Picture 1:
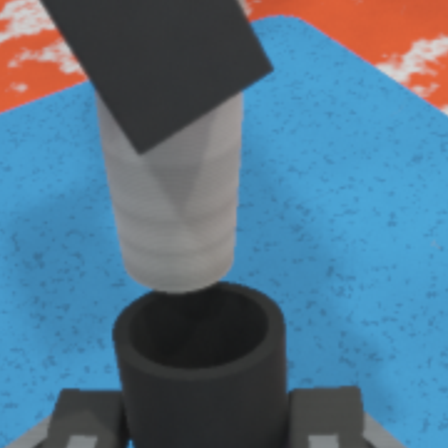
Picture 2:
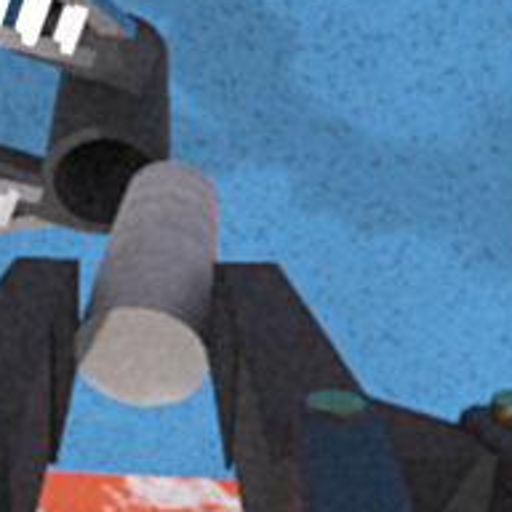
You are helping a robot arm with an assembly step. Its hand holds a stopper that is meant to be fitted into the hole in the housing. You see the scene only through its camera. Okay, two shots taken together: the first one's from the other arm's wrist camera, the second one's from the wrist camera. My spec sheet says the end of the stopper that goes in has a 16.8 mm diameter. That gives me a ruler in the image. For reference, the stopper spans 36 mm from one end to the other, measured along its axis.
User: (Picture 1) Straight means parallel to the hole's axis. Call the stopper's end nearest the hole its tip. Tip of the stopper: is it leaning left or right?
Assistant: Left.
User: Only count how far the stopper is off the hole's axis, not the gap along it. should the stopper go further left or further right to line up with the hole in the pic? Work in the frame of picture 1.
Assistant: further right
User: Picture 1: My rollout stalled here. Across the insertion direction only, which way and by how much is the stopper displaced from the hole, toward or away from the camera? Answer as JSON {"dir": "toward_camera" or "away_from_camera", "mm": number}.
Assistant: {"dir": "away_from_camera", "mm": 10.8}
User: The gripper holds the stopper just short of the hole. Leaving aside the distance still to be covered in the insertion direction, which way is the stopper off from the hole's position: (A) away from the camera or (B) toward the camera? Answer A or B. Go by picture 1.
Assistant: A
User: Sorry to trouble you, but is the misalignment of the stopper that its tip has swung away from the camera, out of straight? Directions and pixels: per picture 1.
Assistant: Yes
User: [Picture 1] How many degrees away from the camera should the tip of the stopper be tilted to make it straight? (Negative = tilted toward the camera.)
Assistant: -7.2°
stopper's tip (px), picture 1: (178, 257)
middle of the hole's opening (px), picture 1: (198, 325)
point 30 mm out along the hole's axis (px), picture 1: (176, 87)
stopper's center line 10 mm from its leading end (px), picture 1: (174, 192)
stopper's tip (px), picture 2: (173, 200)
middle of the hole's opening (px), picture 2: (105, 182)
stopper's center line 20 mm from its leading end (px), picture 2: (156, 280)
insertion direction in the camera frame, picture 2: [0.04, -0.58, 0.81]
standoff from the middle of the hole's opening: 0.0037 m
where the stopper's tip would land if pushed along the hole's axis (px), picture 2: (173, 187)
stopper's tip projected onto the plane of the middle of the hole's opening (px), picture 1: (180, 280)
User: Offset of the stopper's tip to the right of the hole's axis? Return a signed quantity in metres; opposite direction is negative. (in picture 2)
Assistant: 0.0109
